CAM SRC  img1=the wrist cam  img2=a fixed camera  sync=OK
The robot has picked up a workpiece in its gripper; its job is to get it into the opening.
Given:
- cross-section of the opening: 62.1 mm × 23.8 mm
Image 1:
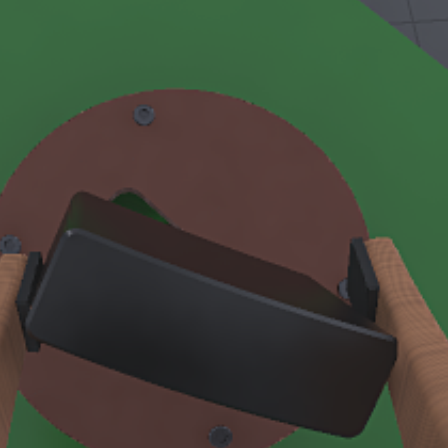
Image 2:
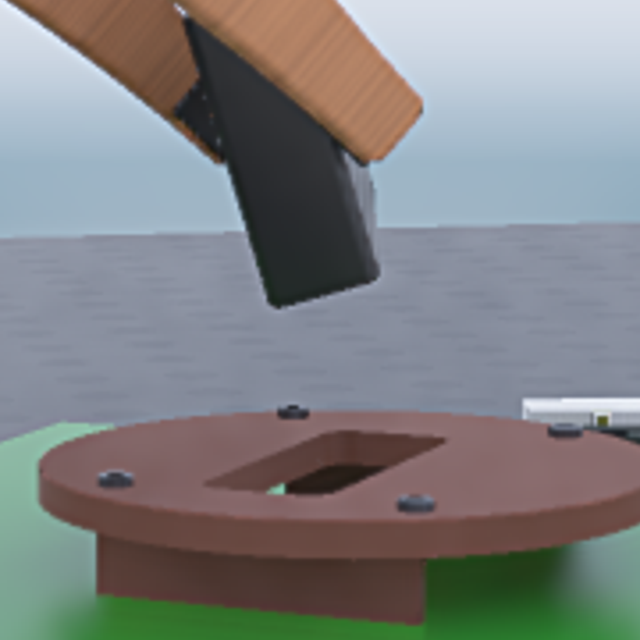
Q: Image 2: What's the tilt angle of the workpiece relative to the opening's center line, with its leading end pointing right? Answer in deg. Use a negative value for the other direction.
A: 16
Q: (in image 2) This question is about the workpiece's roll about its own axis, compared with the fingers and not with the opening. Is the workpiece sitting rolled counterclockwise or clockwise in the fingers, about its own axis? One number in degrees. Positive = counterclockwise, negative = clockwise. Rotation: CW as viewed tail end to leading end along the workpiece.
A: -25
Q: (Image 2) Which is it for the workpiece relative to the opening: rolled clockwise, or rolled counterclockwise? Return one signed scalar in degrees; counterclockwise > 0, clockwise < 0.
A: 21
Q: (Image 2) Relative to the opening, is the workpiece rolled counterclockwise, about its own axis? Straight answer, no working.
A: yes
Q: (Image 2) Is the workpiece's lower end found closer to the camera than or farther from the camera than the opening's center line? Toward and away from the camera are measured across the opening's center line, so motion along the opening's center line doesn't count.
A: farther
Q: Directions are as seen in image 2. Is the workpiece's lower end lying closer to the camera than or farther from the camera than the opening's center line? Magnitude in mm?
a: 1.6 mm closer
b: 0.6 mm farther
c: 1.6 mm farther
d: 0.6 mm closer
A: c
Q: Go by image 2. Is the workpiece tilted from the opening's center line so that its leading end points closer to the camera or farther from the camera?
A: farther
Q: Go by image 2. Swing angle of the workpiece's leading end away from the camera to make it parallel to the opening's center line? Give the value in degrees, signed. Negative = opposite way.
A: -10
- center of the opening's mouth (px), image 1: [181, 286]
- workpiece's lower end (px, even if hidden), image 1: [182, 275]
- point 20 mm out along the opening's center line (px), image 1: [186, 279]
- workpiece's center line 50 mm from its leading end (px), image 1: [222, 346]
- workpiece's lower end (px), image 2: [324, 246]
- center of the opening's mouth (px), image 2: [330, 461]
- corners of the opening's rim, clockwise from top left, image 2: [192, 486], [334, 429], [457, 438], [325, 497]
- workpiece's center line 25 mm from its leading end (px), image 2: [283, 109]
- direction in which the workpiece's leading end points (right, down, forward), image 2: [0.29, 0.90, 0.33]
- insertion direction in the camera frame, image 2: [0.00, 0.98, 0.19]
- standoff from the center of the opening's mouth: 36.8 mm
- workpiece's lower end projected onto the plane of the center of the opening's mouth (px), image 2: [323, 459]
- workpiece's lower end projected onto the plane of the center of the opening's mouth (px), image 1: [174, 288]
